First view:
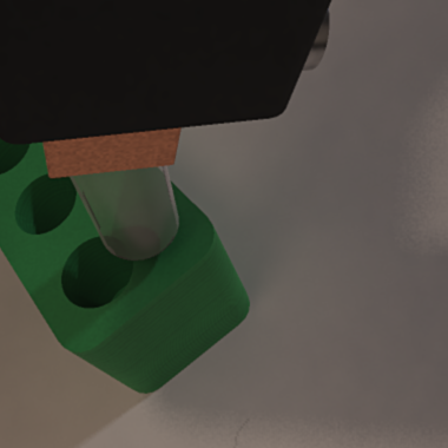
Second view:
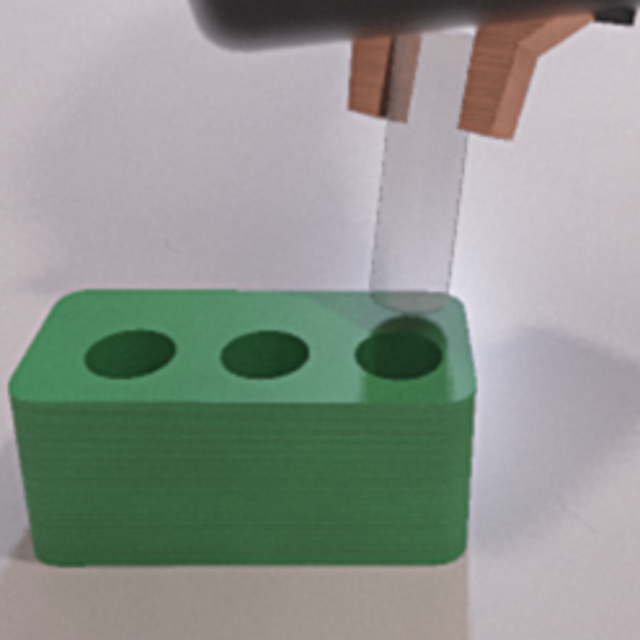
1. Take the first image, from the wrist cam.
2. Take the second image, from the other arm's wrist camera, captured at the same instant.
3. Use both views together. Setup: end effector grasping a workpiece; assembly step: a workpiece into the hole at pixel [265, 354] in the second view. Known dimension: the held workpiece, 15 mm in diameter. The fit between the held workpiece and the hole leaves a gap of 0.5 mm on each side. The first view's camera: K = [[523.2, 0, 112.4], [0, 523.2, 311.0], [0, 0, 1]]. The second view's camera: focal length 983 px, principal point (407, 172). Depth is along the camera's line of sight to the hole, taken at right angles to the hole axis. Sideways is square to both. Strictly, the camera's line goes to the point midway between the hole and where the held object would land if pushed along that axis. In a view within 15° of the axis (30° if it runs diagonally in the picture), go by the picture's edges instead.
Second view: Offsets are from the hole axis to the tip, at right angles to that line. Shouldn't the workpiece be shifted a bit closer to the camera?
Yes
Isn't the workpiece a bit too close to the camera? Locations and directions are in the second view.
No
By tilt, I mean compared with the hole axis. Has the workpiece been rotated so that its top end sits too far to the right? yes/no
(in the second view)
yes
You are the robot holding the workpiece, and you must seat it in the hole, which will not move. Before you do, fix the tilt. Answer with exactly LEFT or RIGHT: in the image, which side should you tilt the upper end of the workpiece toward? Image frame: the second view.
LEFT
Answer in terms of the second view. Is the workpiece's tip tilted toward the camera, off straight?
Yes.
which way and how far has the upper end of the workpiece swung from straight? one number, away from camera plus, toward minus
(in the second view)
+9°
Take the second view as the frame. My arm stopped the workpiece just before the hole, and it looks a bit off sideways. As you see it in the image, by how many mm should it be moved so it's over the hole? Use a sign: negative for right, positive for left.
+26 mm
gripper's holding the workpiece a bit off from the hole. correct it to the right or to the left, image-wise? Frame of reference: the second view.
to the left
